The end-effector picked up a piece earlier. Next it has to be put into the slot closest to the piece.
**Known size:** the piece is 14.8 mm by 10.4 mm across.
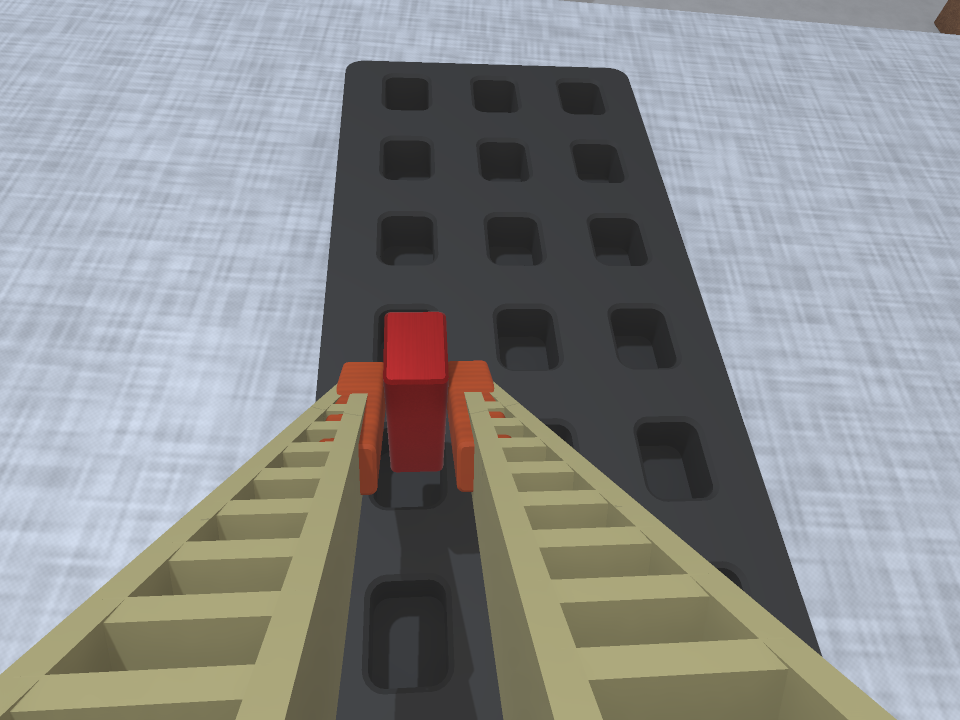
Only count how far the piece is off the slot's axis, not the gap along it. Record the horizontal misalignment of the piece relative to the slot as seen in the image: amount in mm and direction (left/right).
2.0 mm right

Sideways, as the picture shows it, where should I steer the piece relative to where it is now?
Further left

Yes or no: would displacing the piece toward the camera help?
Yes
